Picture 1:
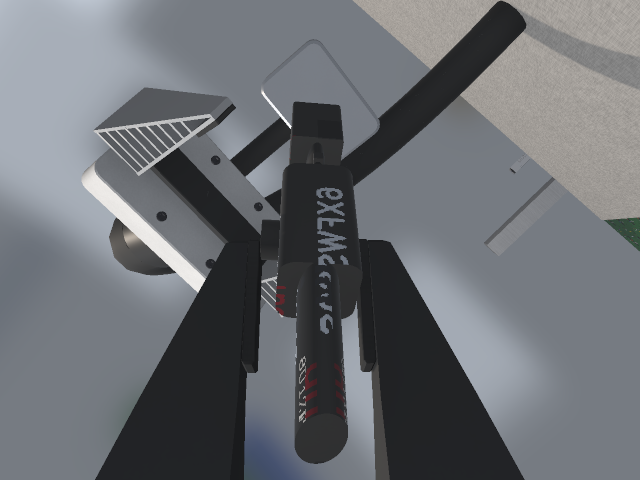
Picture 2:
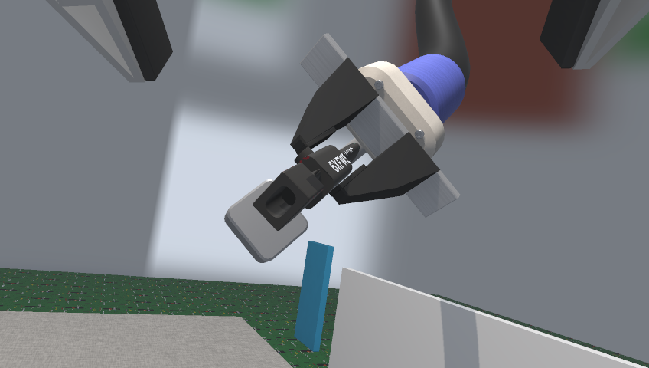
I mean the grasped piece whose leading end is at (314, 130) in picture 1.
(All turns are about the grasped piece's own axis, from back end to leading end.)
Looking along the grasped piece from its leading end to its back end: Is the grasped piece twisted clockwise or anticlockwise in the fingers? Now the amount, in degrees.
anticlockwise, 5°
